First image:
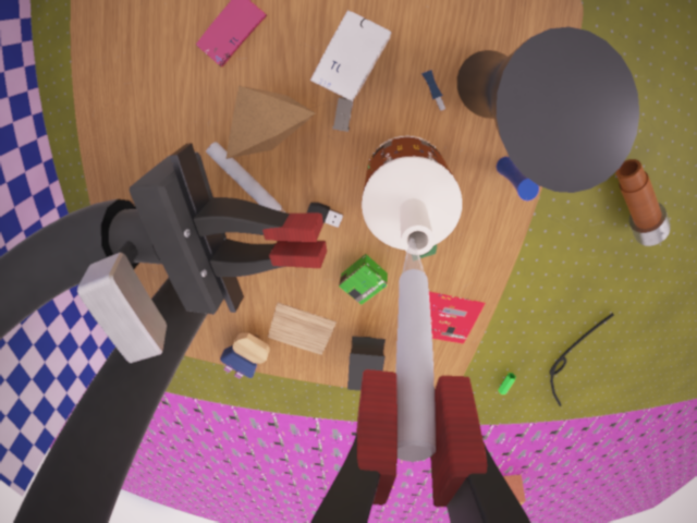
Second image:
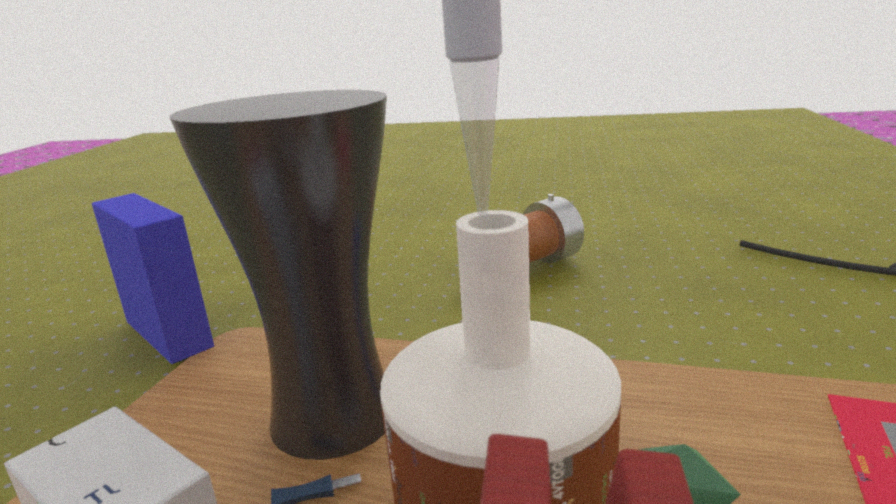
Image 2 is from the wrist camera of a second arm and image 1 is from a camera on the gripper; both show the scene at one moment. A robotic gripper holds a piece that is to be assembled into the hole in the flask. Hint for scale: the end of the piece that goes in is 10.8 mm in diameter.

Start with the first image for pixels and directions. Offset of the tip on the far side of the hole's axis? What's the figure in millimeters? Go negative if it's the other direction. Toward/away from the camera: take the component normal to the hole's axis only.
-2.3
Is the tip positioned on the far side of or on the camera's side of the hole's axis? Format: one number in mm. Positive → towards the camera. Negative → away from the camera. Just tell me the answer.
2.3
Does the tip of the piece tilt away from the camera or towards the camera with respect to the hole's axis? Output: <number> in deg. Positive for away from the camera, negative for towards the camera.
1
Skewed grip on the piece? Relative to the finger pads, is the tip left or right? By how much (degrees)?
Right, 2°
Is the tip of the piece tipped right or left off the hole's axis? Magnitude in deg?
Right, 2°
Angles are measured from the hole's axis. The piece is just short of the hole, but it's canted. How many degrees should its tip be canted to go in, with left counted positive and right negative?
+2°
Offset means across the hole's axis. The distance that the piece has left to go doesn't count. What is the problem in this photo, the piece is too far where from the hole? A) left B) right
A
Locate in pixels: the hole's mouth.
(417,240)
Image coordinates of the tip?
(411,239)
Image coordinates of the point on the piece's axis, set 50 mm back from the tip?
(413,301)
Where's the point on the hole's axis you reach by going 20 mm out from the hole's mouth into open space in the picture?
(420,261)
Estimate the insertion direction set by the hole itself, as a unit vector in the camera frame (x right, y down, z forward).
[0.11, -0.55, 0.83]
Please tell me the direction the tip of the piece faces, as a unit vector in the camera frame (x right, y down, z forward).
[0.15, -0.54, 0.83]
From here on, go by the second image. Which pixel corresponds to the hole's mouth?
(491,221)
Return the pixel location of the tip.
(483,215)
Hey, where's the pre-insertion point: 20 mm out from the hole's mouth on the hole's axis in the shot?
(488,138)
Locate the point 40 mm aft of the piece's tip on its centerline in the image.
(473,35)
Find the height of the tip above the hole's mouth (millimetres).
2.6 mm
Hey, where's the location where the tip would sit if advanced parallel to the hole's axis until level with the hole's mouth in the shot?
(483,226)
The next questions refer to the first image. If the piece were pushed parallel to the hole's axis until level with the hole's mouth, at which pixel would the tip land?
(411,237)
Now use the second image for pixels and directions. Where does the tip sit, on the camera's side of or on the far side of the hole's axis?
Camera's side
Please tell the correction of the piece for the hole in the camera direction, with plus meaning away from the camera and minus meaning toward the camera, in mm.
+3.2 mm
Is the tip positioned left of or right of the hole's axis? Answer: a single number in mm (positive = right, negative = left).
-2.1
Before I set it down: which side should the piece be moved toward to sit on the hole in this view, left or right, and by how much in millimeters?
Right, 2.1 millimeters
